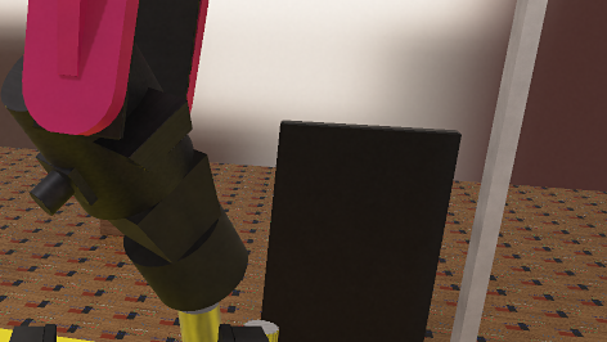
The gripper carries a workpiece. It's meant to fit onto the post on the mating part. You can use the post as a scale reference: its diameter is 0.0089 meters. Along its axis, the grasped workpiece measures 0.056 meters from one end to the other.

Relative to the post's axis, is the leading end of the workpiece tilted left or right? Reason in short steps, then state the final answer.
Leading end at (201, 271)
30 mm back along its center line: (135, 171)
If it were straight, that would be at (182, 132)
The difference has a component of 51.3 px left
At about 5.42 px/mm, that's 51.3 / 5.42 = 9.5 mm
Its back end leans asin(9.5 / 30) = 18° that way, so its leading end points right
Answer: Right
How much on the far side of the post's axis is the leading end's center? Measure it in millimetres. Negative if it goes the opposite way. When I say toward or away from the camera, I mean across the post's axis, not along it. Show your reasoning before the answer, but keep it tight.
Leading end at (201, 271), post at (197, 303)
Gap along the axis ≈ 7.2 mm
Pushed straight on, it lands at (205, 301)
Its miss has a component of 1.2 px to the far side
Scale that way ≈ 2.39 px/mm
Offset = 1.2 / 2.39 = 0.5 mm
Answer: +0.5
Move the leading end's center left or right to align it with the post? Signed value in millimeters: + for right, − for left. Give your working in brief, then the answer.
Leading end at (201, 271), post at (197, 303)
Gap along the axis ≈ 7.2 mm
Pushed straight on, it lands at (205, 301)
Its miss has a component of 7.3 px right
Scale that way ≈ 4.78 px/mm
Offset = 7.3 / 4.78 = 1.5 mm
Answer: -1.5
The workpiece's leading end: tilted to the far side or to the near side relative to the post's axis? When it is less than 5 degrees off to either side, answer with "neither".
Far side
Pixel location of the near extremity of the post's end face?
(199, 313)
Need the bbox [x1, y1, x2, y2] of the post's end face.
[177, 292, 219, 314]
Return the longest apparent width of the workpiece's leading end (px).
100 px
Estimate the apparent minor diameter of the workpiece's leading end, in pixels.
69 px
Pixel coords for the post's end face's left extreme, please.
(177, 305)
